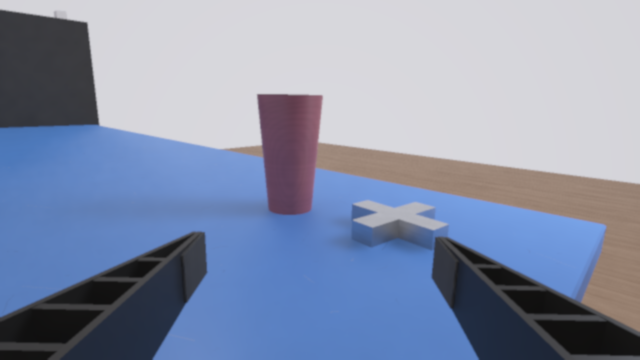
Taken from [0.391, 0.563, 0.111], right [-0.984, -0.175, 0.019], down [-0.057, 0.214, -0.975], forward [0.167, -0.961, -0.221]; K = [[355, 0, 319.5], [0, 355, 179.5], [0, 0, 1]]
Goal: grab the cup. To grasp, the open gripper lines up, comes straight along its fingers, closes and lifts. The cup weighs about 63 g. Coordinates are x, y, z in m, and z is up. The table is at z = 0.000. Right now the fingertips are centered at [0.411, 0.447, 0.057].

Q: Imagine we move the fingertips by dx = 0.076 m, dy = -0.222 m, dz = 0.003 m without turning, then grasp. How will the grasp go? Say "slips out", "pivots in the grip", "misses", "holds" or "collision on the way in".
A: holds

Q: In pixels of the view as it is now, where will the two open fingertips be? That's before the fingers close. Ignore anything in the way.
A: [242, 151] and [324, 152]

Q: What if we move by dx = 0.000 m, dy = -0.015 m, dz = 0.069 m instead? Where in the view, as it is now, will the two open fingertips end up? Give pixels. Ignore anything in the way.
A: [216, 53] and [445, 58]

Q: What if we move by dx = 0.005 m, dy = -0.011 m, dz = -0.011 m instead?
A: [210, 266] and [414, 270]

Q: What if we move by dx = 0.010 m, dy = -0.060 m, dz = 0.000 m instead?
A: [244, 204] and [398, 207]
